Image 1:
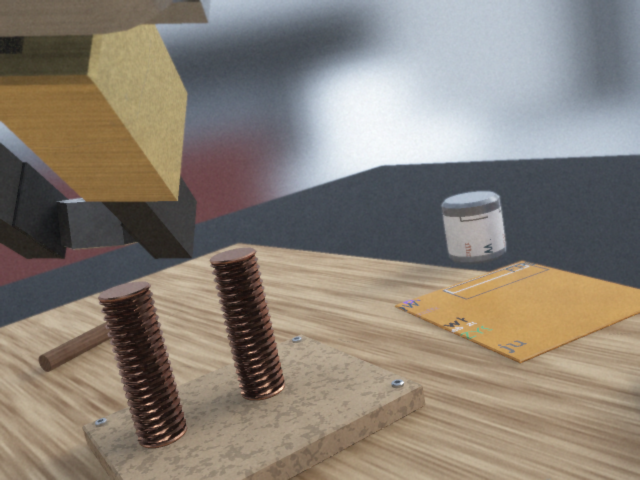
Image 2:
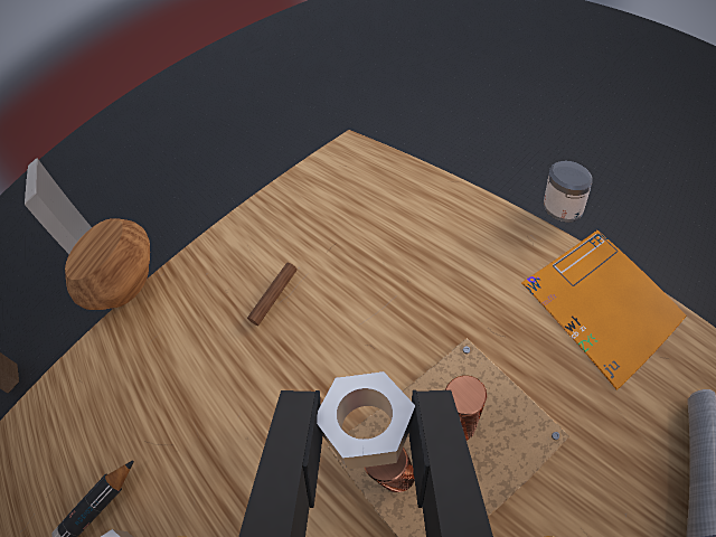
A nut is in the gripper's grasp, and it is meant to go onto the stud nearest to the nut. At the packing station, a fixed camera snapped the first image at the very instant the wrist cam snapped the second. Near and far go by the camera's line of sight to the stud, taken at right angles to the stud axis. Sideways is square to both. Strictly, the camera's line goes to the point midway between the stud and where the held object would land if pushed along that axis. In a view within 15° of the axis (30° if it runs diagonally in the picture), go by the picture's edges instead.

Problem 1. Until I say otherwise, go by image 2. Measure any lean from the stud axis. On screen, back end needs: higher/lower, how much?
Lower, 6°
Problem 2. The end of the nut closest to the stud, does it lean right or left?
It leans left.
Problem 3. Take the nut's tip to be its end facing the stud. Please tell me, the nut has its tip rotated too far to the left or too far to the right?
Too far to the left.
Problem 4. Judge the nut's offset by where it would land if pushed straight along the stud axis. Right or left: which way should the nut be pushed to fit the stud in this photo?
It should be pushed to the right.
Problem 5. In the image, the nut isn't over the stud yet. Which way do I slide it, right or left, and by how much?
Right, 3.7 mm
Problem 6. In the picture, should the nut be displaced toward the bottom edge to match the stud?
Yes
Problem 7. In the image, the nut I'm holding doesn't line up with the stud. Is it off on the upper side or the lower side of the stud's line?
upper
